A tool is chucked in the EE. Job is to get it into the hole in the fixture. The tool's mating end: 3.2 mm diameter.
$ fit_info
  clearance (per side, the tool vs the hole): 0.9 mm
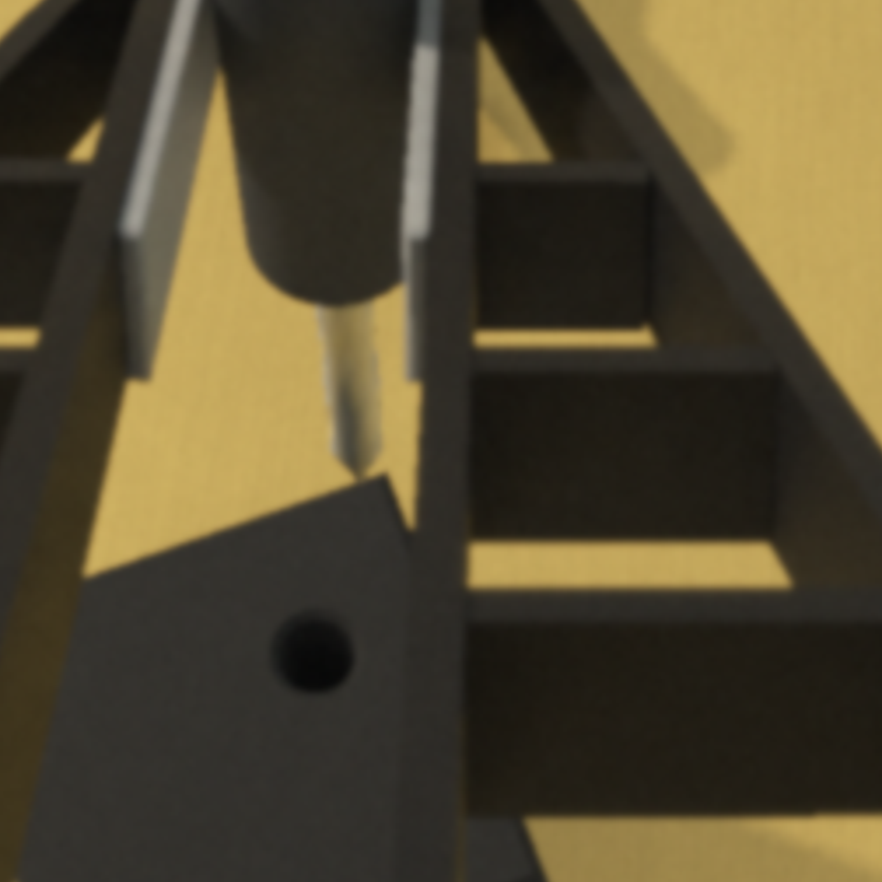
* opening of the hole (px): x=316, y=652
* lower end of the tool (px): x=360, y=479
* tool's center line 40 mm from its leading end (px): x=328, y=114
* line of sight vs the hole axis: 23.2°
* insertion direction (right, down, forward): [-0.02, 0.61, 0.80]
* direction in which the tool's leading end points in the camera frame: [-0.02, 0.61, 0.80]
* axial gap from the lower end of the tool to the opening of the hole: 13.9 mm
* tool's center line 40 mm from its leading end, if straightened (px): x=328, y=114
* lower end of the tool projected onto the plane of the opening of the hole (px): x=368, y=575

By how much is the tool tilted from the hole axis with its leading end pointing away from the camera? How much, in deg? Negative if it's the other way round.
0.0

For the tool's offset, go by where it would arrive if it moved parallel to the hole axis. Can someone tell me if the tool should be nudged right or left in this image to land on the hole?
It should be nudged left.

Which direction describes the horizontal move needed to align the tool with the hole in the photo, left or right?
Left

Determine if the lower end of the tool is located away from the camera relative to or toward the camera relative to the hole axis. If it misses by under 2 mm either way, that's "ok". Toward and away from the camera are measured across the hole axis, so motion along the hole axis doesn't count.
away

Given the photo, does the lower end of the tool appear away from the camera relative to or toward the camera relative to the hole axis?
away
